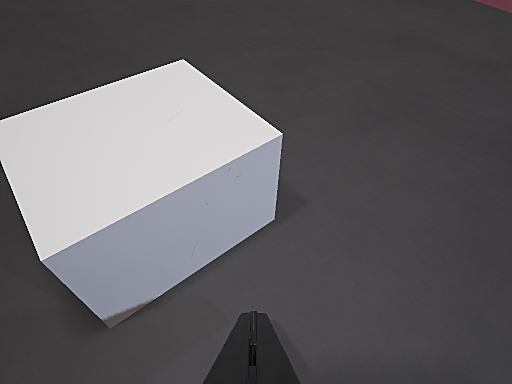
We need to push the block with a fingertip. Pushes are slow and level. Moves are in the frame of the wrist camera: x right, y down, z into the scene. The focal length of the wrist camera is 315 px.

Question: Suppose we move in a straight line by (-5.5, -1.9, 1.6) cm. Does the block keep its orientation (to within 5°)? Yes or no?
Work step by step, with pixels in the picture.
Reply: The push goes from (253, 320) to (106, 251).
In the picture, it goes mostly left.
The center of mass is at (150, 178). Projected to the push's height, it's at (159, 202).
The push's line passes below the center of mass.
Pushing left, below the center of mass, turns it clockwise.
Answer: No

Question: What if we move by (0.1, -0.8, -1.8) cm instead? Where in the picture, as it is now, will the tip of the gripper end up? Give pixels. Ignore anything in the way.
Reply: (257, 318)
